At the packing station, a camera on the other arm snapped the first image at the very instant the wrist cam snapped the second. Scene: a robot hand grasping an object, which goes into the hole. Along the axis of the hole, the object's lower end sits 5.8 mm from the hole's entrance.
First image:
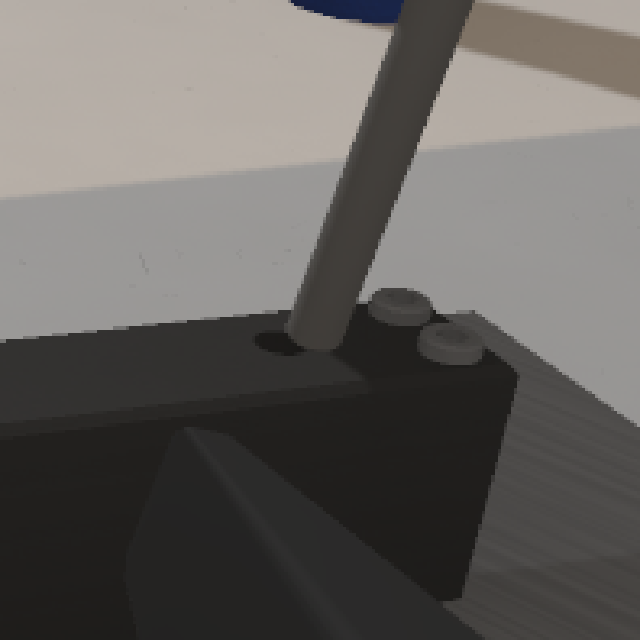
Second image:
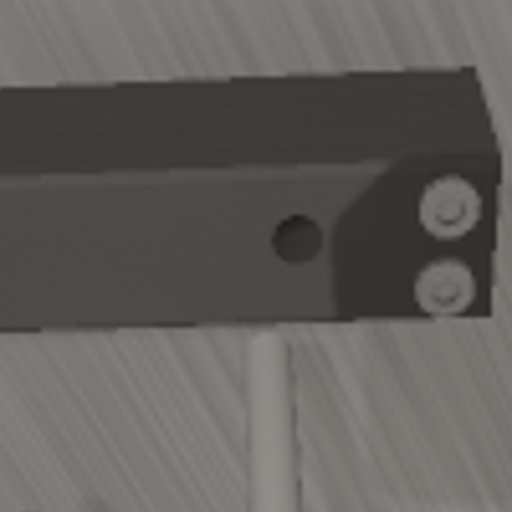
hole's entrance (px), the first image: (281, 342)
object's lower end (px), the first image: (311, 338)
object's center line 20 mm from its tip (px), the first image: (378, 160)
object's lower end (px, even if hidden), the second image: (267, 349)
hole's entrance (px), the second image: (297, 240)
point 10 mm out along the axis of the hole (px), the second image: (299, 280)
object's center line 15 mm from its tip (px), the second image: (272, 441)
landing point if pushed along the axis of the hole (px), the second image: (266, 325)
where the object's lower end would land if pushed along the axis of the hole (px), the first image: (301, 390)

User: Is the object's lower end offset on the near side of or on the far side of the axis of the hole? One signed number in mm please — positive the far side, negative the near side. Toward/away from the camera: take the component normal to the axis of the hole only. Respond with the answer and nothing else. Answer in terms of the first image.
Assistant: -10.4

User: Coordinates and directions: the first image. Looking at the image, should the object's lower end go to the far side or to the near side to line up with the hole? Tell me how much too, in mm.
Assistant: 10.4 mm to the far side

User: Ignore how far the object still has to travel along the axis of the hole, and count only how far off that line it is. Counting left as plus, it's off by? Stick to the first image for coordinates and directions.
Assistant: -2.9 mm

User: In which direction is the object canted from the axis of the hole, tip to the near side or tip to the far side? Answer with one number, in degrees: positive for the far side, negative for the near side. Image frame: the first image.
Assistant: +8

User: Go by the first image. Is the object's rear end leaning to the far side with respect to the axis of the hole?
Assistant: no
